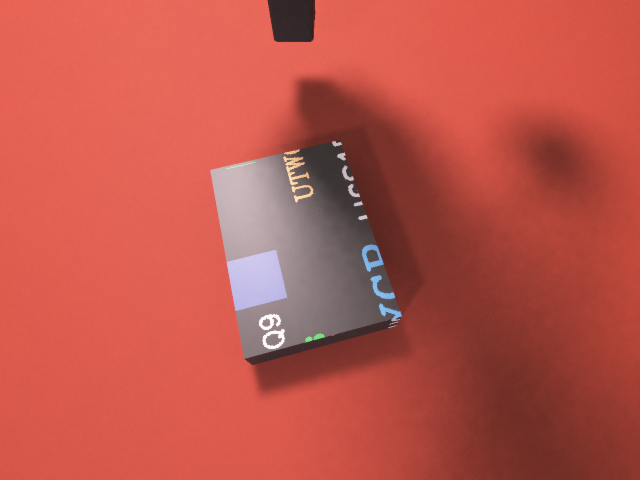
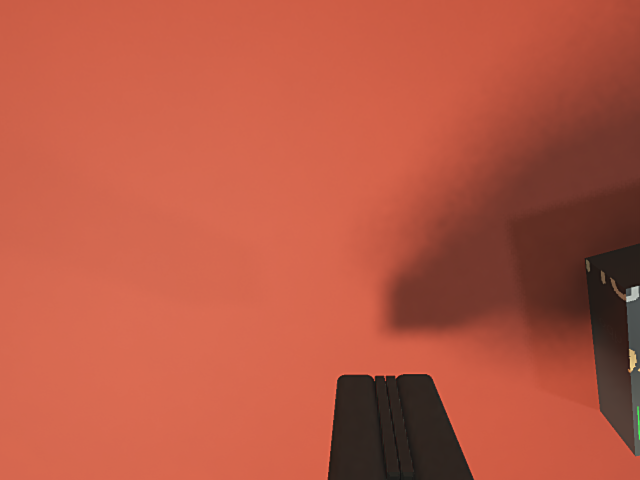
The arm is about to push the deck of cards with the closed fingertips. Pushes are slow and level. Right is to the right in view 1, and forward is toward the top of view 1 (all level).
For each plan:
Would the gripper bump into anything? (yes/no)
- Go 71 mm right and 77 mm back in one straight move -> no
